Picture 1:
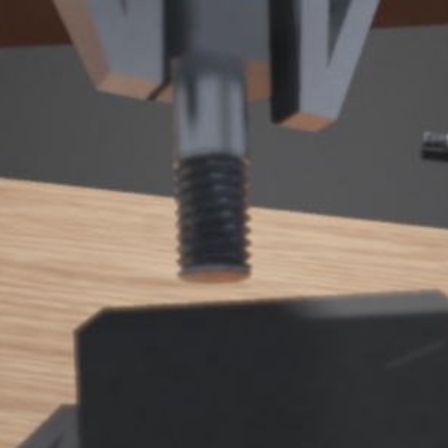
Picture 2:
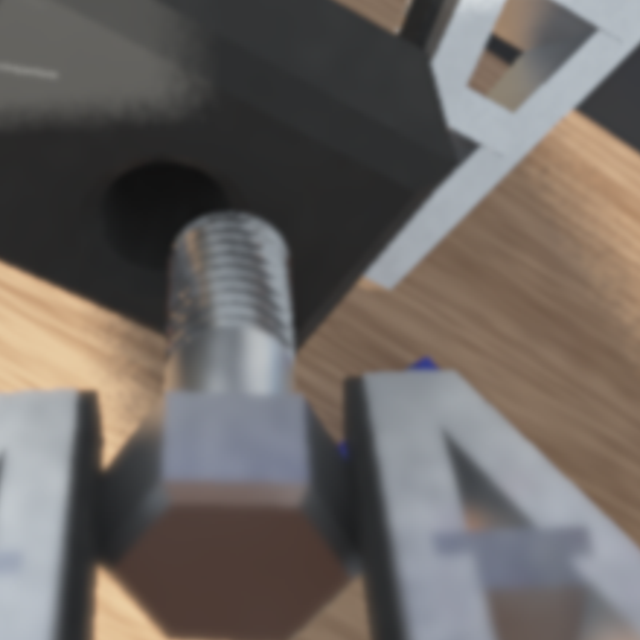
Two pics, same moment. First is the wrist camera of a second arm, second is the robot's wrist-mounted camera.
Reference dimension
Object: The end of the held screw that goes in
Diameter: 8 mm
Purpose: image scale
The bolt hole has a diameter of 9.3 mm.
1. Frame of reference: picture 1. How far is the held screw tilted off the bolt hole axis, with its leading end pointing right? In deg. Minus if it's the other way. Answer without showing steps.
-1

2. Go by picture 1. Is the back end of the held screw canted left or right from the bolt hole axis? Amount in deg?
Right, 1°

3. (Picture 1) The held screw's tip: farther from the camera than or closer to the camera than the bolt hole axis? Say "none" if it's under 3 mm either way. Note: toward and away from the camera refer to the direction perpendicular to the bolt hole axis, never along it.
none
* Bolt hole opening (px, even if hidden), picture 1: (251, 314)
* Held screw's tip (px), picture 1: (214, 277)
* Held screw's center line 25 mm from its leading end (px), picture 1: (208, 38)
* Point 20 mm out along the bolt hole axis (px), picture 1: (242, 128)
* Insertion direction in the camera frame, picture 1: [0.05, 1.00, -0.02]
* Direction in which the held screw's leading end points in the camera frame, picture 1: [0.03, 1.00, -0.02]
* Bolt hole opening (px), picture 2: (165, 229)
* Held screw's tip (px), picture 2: (229, 258)
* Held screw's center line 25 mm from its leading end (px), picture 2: (230, 539)
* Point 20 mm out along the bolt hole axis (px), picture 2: (161, 432)
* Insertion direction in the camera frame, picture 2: [0.00, -0.67, 0.74]
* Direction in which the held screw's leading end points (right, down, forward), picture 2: [0.03, -0.66, 0.75]
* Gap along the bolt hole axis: 4 mm
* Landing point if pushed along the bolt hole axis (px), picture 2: (227, 225)
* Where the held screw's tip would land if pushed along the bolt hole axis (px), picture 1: (216, 313)
